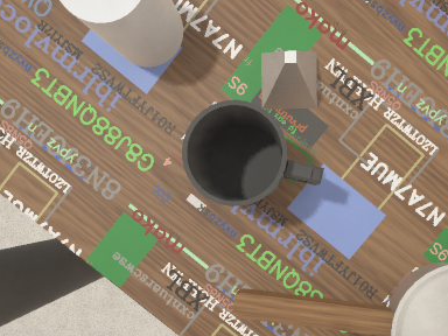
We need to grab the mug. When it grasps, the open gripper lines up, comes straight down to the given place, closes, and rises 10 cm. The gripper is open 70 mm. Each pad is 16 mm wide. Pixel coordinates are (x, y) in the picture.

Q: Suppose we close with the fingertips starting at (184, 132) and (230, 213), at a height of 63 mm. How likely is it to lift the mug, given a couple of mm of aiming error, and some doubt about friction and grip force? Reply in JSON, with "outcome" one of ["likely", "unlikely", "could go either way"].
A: {"outcome": "could go either way"}
